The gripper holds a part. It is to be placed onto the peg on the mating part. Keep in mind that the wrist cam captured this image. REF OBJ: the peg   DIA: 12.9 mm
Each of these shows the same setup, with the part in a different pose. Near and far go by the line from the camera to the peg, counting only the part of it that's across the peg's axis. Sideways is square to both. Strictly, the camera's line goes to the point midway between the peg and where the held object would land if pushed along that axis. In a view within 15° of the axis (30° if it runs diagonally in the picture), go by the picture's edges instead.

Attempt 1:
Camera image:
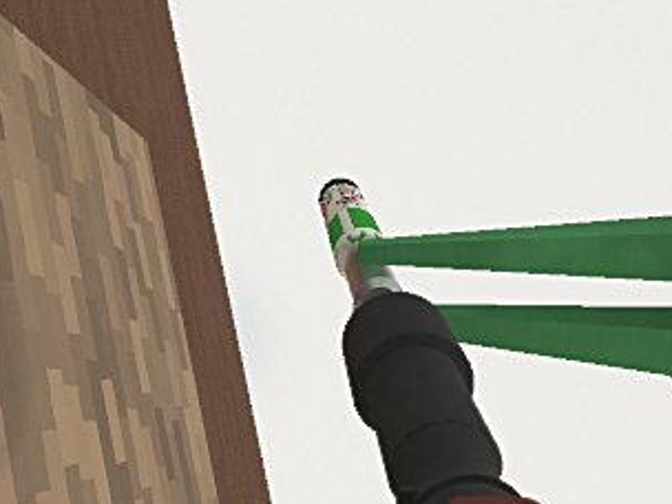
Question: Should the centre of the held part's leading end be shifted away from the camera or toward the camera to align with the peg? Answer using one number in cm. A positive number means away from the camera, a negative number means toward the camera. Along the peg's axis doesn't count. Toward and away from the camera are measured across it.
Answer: 0.0
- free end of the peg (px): (380, 303)

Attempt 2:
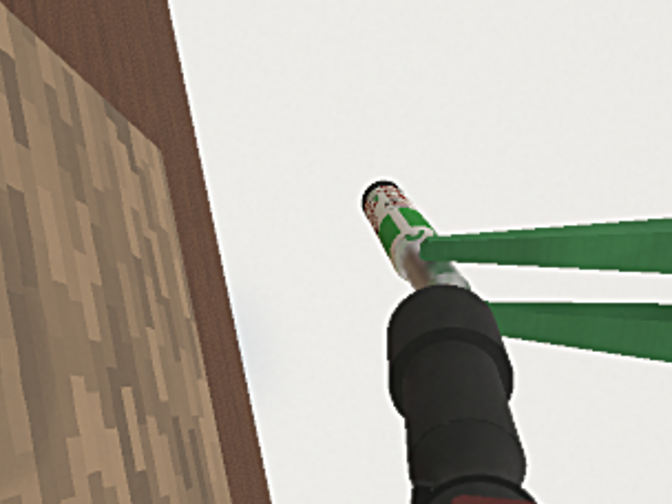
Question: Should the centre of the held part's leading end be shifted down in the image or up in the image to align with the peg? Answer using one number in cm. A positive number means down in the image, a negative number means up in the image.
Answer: +0.1
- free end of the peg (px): (448, 299)

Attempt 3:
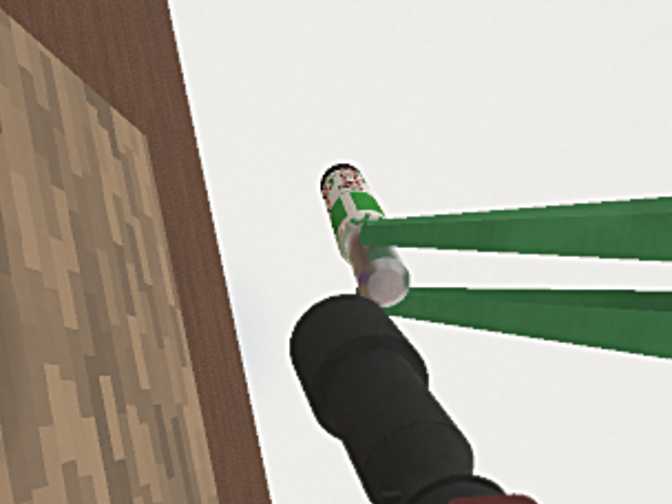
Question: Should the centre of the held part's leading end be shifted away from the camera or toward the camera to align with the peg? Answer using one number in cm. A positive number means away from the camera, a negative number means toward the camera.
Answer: -0.3
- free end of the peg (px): (385, 285)
